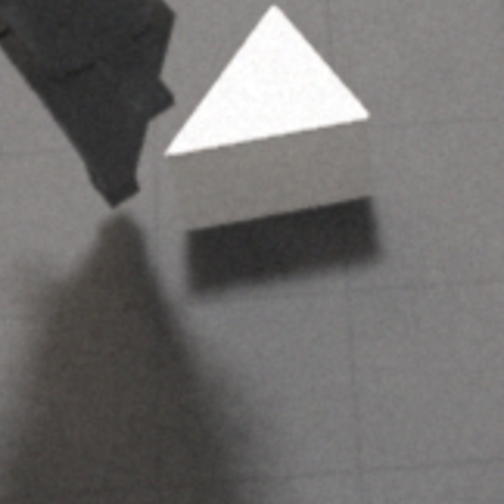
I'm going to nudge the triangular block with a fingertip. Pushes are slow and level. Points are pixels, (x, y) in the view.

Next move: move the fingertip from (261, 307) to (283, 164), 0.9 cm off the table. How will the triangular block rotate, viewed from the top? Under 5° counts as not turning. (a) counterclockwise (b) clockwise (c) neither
c
